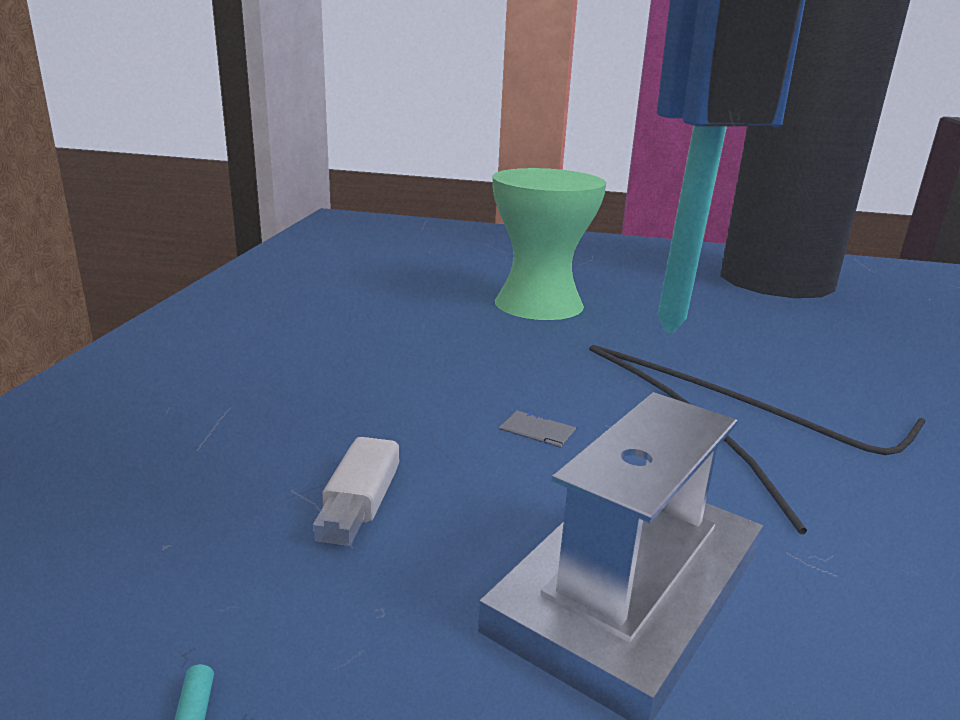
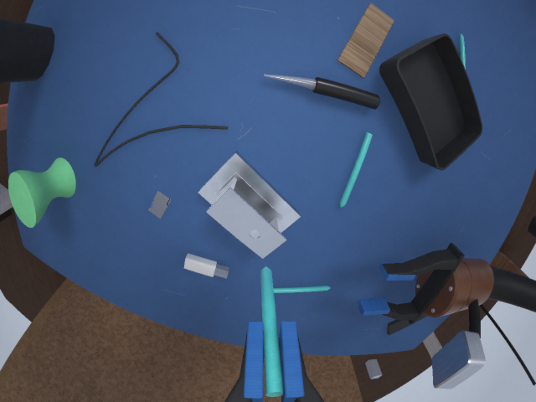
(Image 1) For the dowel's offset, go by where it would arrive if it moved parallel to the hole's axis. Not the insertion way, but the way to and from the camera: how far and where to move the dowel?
6.6 mm farther from the camera
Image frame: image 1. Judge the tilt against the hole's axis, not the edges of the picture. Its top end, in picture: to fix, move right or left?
left
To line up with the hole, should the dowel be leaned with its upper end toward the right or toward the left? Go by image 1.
Its upper end should be leaned toward the left.
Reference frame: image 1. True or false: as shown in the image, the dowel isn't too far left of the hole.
True
